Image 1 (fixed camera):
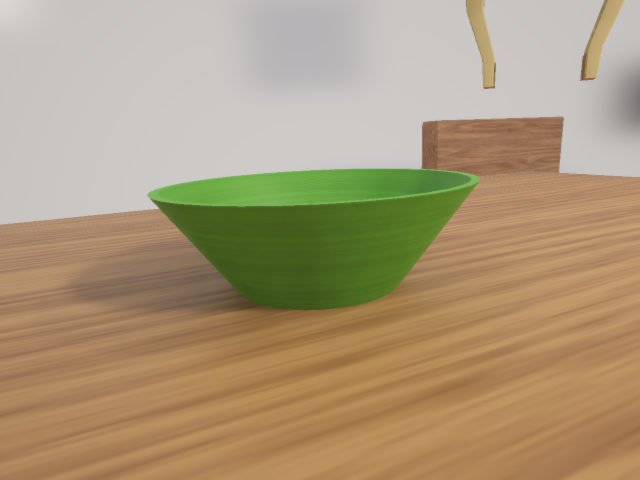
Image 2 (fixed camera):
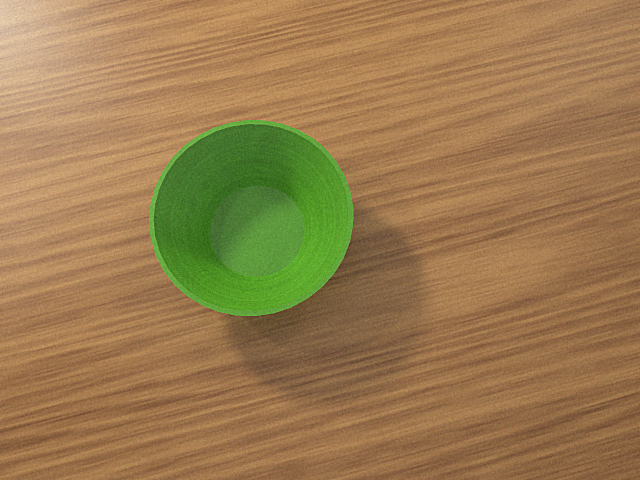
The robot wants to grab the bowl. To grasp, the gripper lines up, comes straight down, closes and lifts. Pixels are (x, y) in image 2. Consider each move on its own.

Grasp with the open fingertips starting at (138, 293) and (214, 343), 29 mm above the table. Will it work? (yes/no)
no

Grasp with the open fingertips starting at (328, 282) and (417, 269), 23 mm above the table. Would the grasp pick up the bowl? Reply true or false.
false
